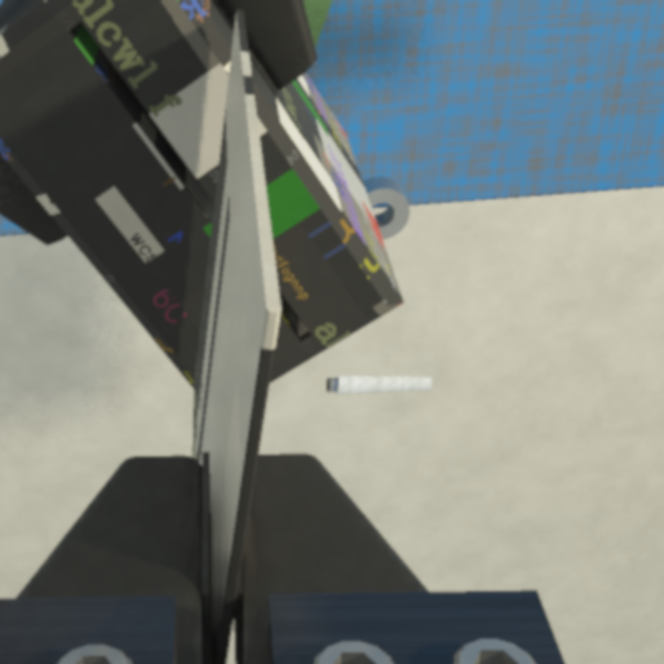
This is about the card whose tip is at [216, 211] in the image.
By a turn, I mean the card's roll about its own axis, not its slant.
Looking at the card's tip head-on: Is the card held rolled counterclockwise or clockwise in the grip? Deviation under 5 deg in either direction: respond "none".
Counterclockwise
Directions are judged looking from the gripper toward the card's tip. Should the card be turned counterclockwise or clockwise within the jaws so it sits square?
Counterclockwise
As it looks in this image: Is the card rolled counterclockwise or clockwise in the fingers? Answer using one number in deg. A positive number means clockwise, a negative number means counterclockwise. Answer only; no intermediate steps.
7
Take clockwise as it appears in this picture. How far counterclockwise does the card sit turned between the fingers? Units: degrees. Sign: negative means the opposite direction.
-7
